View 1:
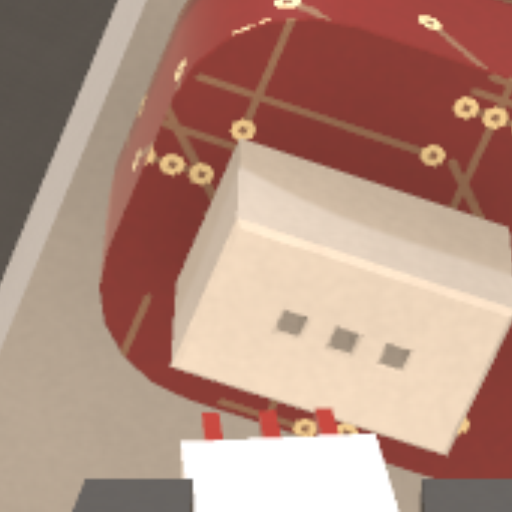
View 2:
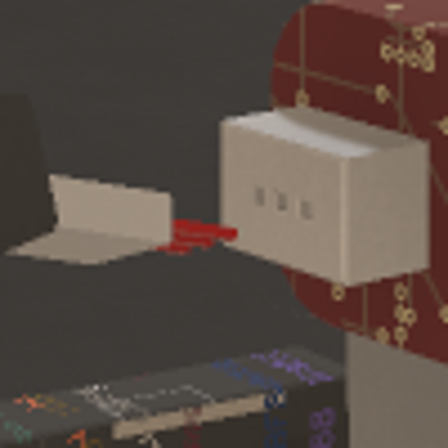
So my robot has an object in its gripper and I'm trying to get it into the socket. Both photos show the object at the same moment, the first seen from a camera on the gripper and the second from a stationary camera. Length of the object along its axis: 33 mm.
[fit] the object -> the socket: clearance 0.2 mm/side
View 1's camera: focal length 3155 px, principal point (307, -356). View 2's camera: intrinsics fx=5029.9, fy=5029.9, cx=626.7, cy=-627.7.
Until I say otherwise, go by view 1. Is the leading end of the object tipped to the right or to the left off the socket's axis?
Left
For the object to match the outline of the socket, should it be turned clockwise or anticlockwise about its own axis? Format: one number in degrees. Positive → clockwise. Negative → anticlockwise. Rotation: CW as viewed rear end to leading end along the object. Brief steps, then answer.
Across its leading end, its midline runs from (202, 421) to (331, 415)
Matched to the socket, that would run from (206, 398) to (327, 438)
So it's rolled about 21° anticlockwise
Answer: 21
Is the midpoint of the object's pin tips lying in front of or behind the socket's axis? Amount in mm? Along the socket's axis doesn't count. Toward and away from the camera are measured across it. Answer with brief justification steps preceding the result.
View 1: leading end at (267, 418), socket at (343, 342)
View 2: leading end at (210, 241), socket at (280, 203)
Let g be the gap along the axis, d the offset away from view 1's camera, and s the offset to the right in view 1
s ≈ -4.8 mm
In view 1 it looks 4.5 mm out along the axis: 0.57 g + 0.82 d + 0.02 s = 4.5
In view 2 it looks 7.0 mm out along the axis: 0.81 g - 0.03 d - 0.59 s = 7.0
Solving: g = 5.2 mm, d = 2.0 mm
Answer: Behind, 2.0 mm
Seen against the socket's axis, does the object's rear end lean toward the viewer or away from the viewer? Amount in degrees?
Toward, 16 degrees
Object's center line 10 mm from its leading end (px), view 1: (279, 480)
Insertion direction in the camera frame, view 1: [0.00, -0.38, 0.92]
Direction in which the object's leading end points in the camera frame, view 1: [-0.09, -0.12, 0.99]
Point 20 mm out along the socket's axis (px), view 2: (103, 240)
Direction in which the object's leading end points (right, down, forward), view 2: [0.73, 0.23, 0.64]
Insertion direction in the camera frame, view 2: [0.75, -0.06, 0.66]
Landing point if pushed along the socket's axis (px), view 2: (256, 231)
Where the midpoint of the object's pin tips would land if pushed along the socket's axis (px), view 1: (268, 367)
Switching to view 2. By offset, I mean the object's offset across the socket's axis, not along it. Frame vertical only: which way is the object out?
Toward the bottom
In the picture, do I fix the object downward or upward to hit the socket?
Fix it upward in the picture.
